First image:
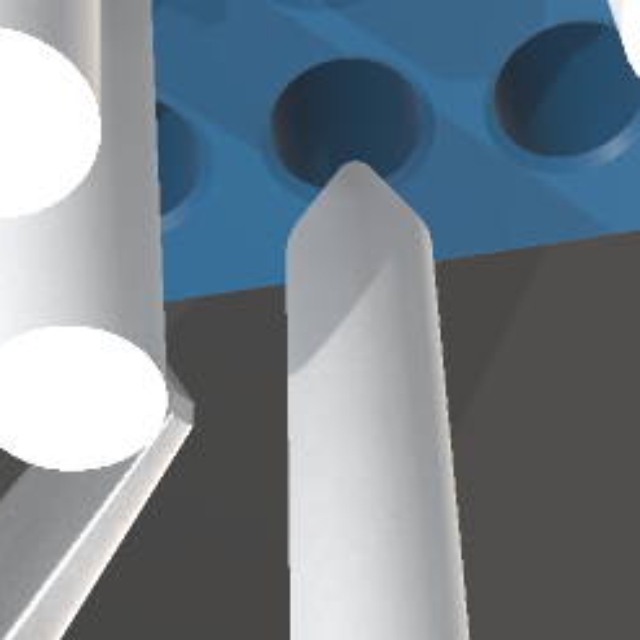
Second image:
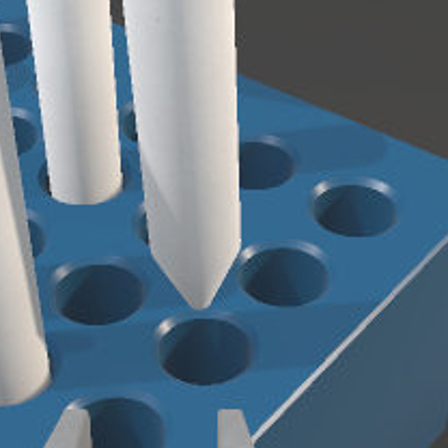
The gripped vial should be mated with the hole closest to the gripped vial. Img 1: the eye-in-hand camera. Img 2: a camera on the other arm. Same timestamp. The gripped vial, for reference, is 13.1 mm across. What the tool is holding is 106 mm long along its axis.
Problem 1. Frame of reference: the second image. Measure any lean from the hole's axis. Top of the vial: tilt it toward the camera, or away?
Away
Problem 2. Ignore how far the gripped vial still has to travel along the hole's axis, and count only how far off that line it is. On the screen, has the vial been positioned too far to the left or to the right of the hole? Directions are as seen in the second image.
It has been positioned too far to the left.
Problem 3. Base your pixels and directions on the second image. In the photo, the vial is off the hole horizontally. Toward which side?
The left side
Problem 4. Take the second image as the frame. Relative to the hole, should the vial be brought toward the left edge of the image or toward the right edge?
It should be brought toward the right edge.
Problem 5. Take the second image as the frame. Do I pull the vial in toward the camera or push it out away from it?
Pull it in toward the camera, 0.7 mm.
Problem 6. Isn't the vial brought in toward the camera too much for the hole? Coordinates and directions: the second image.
No
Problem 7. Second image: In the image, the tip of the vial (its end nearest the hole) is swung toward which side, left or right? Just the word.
right
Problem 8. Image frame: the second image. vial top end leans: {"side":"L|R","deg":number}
{"side":"L","deg":2.6}
